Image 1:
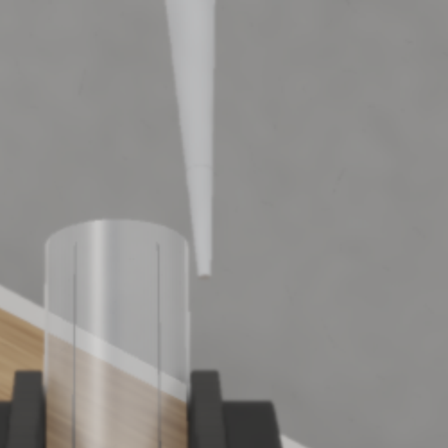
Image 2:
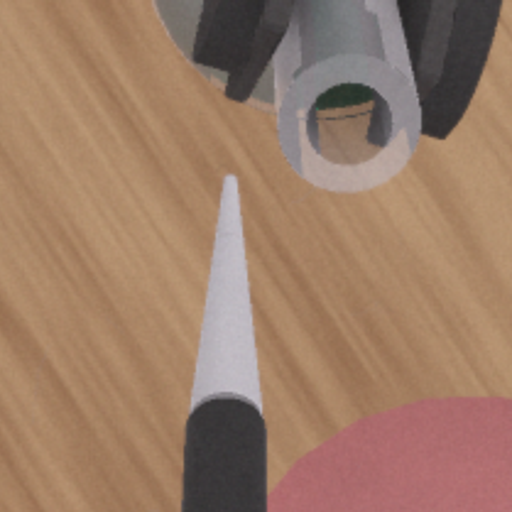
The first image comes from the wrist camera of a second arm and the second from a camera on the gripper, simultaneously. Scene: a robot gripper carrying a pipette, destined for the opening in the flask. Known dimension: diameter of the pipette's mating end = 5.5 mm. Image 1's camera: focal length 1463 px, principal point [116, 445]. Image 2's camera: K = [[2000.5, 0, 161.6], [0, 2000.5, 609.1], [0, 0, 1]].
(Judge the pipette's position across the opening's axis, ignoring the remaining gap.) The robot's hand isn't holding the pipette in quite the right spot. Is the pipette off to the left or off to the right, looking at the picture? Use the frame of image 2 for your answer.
It's off to the left.
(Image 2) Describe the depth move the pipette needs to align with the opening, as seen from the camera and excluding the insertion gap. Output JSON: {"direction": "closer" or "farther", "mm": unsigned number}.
{"direction": "closer", "mm": 4.0}
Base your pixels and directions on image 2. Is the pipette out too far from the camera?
Yes
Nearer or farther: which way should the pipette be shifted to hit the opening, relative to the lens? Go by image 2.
Nearer
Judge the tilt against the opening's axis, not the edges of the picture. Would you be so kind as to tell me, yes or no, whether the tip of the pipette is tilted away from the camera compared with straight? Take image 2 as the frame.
No
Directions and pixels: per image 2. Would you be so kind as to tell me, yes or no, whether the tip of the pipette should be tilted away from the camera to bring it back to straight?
Yes
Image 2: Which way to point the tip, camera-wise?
Away from the camera.
